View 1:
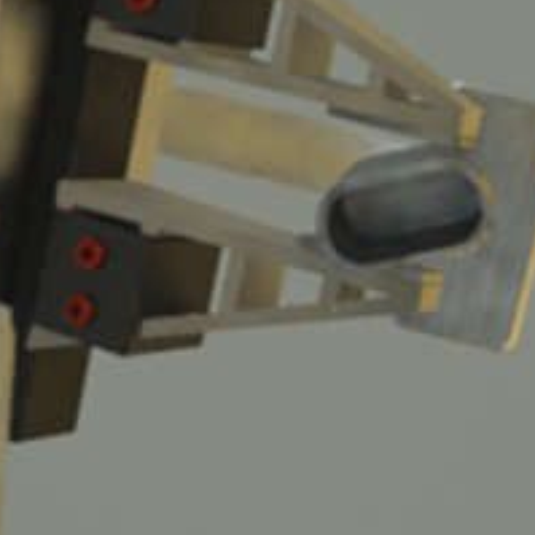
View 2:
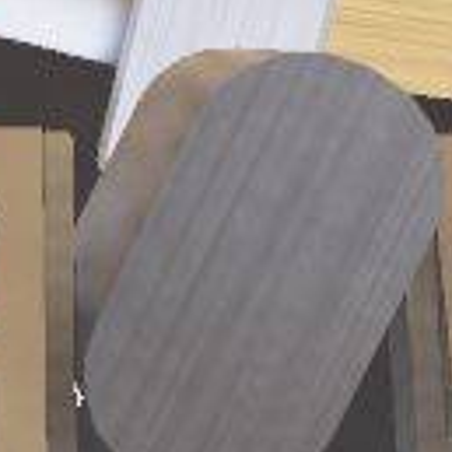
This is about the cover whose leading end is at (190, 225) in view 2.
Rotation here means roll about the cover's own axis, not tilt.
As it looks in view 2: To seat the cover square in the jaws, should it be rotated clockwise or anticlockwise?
anticlockwise
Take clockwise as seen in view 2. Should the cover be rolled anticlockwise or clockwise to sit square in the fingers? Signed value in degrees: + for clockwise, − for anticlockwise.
-26
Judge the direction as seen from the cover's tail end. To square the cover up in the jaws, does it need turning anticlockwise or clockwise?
anticlockwise
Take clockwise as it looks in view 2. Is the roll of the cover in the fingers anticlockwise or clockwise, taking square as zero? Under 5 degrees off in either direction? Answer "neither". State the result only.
clockwise
